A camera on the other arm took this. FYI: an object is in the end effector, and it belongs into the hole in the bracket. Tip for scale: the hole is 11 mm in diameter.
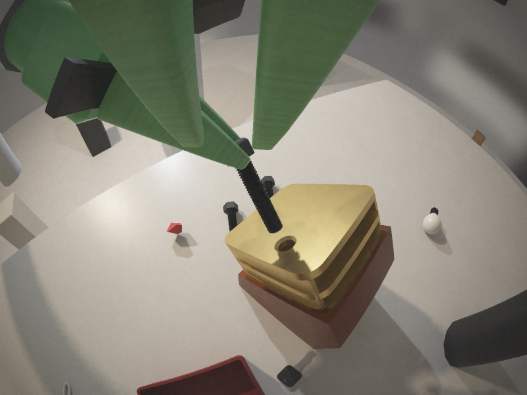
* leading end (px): [275, 228]
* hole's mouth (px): [285, 243]
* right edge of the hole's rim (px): [293, 239]
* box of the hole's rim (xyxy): [277, 237, 293, 249]
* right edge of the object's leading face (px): [282, 225]
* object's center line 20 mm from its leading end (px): [262, 201]
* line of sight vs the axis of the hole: 55°
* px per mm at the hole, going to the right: 1.6
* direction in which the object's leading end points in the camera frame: [0.41, 0.83, 0.38]
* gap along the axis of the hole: 10 mm
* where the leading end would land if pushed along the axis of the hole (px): [281, 240]
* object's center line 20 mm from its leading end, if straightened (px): [262, 201]
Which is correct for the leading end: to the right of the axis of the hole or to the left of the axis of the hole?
left
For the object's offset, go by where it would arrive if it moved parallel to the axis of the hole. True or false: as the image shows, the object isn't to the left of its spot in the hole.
False
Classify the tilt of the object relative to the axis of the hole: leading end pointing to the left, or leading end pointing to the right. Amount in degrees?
0°
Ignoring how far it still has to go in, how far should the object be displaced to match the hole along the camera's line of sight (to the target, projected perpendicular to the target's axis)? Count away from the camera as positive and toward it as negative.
-5 mm
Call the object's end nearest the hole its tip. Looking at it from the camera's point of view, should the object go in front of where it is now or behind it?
front
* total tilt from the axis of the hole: 0°
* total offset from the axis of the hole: 5 mm
